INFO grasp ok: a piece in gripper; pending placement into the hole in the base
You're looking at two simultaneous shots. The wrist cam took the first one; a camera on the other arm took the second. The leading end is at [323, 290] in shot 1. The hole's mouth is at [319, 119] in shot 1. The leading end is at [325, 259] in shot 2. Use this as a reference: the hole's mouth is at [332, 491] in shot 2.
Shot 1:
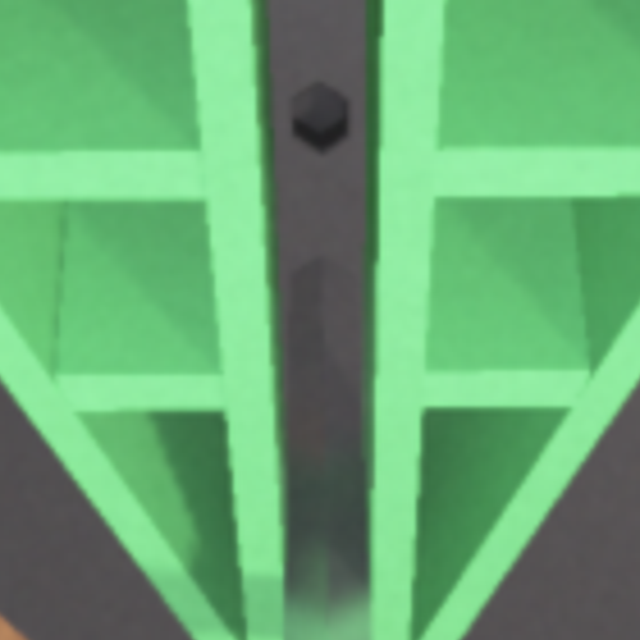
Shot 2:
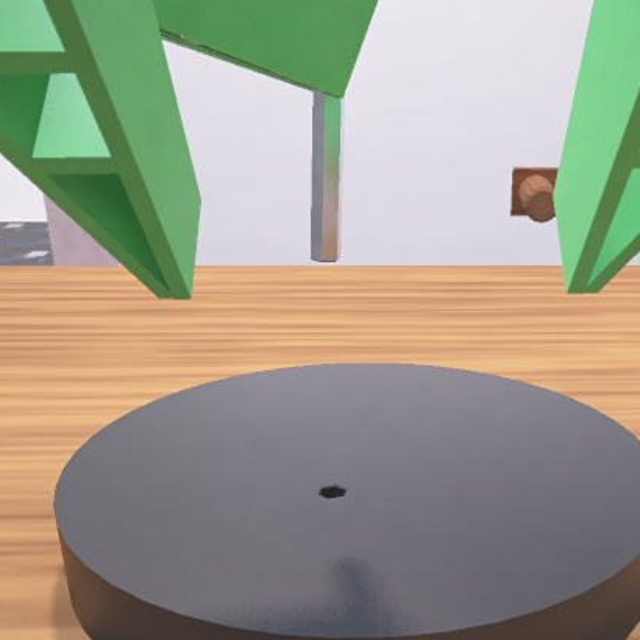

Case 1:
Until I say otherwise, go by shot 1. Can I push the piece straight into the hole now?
No. Tilt the piece's tail end 3° toward the top of the picture, pivoting on its leading end. Then push it straight in.
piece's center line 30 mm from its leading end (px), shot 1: [326, 528]
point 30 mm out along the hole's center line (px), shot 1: [322, 243]
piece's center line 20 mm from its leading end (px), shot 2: [328, 117]
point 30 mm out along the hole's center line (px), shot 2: [327, 318]
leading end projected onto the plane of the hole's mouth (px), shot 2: [332, 491]
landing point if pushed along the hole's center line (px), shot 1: [319, 119]
